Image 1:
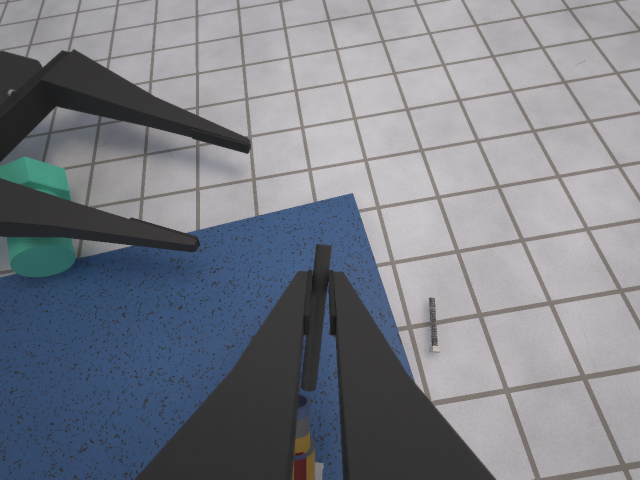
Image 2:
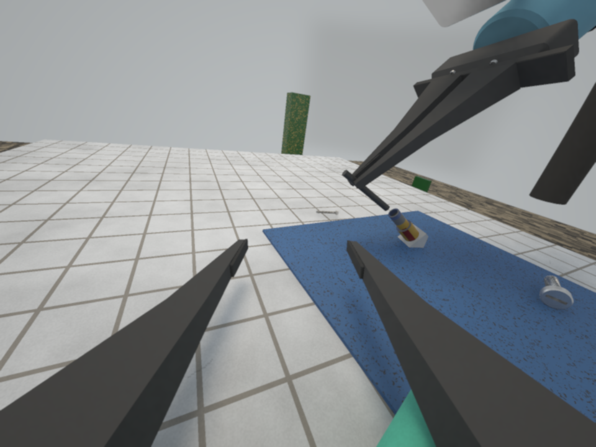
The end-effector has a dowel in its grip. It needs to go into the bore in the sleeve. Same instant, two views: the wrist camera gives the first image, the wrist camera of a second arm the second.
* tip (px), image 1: (308, 387)
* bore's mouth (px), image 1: (296, 401)
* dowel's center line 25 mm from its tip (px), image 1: (315, 322)
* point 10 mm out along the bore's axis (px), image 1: (296, 377)
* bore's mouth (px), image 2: (393, 212)
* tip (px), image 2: (387, 208)
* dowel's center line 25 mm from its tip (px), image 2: (368, 192)
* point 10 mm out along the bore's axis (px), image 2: (387, 205)
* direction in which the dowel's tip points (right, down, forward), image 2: [0.78, 0.53, 0.33]
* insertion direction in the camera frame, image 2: [0.67, 0.60, 0.44]
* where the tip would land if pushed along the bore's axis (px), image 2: (389, 211)
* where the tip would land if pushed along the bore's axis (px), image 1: (308, 399)

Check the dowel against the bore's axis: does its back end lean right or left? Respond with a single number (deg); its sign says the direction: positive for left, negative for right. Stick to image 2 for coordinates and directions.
9

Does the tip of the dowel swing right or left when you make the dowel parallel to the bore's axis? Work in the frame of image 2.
left

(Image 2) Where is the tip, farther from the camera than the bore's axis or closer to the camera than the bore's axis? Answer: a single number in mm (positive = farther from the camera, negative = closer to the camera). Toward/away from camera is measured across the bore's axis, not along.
3.9

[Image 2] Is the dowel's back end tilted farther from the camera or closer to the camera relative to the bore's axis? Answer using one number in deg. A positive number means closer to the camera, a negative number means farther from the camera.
-3

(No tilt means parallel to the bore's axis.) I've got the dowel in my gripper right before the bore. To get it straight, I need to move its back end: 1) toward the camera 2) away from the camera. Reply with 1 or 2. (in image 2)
1

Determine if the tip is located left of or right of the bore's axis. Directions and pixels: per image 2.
left

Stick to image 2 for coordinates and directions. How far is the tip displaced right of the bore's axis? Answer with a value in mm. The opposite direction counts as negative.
-2.0

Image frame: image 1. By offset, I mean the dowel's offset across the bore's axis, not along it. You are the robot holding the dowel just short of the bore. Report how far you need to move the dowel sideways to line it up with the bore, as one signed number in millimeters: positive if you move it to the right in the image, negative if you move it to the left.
-4.3 mm

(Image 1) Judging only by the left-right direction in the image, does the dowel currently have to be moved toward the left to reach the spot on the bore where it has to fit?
Yes
